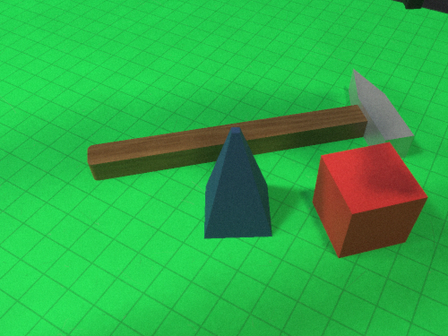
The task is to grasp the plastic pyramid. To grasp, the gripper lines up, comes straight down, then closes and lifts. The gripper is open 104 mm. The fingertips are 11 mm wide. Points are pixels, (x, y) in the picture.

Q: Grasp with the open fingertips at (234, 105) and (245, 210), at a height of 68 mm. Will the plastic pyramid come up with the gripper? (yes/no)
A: yes
